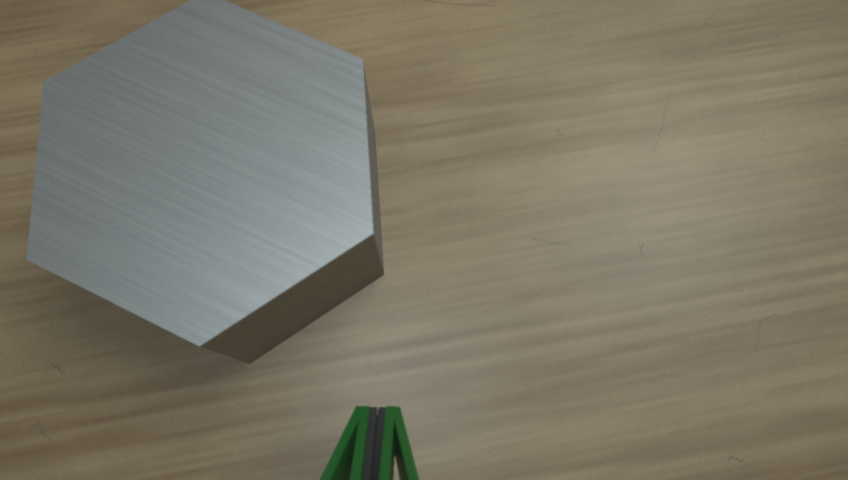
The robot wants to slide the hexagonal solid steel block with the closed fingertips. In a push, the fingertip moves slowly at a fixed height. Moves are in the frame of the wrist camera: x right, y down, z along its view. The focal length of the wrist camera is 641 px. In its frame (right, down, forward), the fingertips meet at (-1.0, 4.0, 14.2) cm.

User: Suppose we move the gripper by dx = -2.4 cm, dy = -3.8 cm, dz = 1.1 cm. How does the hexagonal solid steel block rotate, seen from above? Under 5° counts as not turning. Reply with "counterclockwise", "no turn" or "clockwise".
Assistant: no turn

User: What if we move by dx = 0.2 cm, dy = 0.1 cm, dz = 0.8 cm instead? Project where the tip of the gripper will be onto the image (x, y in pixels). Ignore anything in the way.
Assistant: (388, 417)

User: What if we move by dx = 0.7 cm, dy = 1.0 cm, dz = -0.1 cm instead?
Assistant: (409, 470)

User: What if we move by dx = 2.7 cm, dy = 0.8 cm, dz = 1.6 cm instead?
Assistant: (492, 436)

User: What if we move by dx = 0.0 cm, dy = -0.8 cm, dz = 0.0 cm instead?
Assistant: (378, 386)

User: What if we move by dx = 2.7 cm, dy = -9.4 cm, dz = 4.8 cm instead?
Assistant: (482, 59)

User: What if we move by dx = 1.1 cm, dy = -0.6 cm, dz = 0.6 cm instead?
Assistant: (428, 389)

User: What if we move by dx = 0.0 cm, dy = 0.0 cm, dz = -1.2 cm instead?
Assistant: (374, 439)
